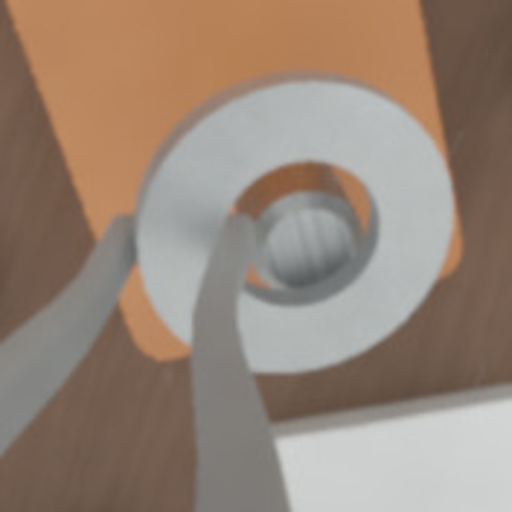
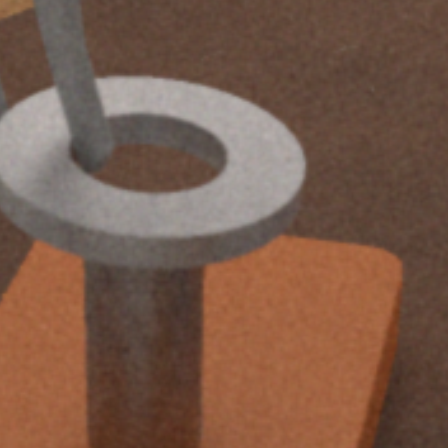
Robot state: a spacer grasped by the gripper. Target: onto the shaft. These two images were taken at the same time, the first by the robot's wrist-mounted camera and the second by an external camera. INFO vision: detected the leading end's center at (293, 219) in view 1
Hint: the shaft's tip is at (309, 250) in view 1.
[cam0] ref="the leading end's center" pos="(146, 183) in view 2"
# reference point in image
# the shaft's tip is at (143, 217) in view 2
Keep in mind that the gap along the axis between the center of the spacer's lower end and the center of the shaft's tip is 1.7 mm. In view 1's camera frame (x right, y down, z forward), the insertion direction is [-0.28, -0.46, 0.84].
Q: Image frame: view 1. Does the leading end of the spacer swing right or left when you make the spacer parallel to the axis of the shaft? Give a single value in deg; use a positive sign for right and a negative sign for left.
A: 4
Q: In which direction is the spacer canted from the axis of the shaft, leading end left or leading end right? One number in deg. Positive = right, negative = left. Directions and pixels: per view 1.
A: -4
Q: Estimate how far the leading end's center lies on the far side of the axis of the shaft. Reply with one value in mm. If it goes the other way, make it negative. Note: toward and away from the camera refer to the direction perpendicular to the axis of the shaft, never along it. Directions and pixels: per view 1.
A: -6.6
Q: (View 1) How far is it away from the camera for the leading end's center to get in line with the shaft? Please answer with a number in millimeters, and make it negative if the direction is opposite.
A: 6.6
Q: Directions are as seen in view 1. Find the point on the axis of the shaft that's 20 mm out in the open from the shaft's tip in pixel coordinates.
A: (336, 318)
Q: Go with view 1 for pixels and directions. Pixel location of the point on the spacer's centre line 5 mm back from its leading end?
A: (302, 235)
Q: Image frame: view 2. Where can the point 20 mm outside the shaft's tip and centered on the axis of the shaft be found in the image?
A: (143, 91)
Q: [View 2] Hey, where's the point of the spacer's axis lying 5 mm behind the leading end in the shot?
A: (148, 154)
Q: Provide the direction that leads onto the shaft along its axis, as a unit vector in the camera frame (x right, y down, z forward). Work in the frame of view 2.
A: [-0.05, 0.84, 0.53]
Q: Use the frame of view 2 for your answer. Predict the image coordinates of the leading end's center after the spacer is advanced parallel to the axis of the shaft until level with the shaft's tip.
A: (146, 194)
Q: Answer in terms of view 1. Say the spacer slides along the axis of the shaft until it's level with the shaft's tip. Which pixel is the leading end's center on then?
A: (291, 214)
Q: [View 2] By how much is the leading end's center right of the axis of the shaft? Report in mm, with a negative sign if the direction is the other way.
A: 0.4
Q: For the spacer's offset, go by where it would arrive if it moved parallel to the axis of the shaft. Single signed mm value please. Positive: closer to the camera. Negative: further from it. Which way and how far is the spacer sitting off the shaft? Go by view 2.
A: -6.6
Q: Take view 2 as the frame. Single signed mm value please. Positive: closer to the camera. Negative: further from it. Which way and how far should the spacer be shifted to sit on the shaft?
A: 6.6
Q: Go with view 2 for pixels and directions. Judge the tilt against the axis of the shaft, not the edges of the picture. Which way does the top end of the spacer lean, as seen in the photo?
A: Right
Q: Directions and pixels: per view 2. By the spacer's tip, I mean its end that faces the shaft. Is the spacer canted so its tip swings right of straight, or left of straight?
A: Left
